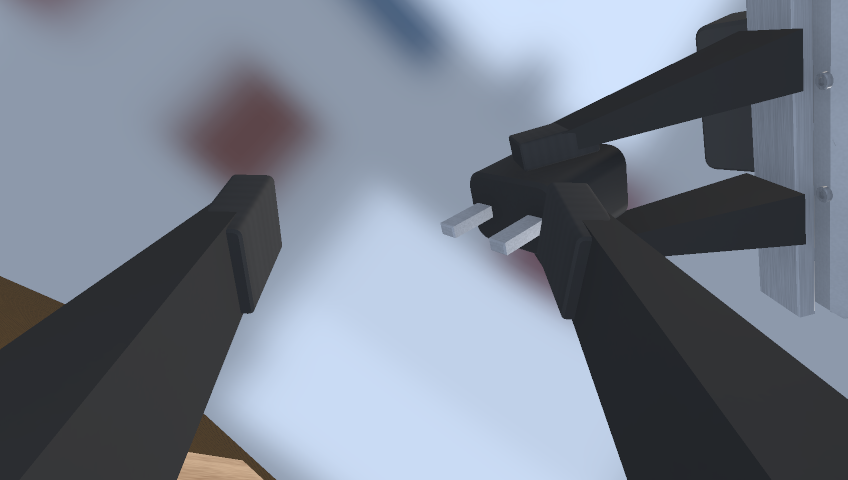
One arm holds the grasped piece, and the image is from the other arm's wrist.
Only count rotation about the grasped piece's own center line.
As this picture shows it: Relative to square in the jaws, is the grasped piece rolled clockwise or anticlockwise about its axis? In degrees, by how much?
5° clockwise
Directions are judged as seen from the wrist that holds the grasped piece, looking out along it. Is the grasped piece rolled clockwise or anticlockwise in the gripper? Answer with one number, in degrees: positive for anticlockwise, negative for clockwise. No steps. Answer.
+5
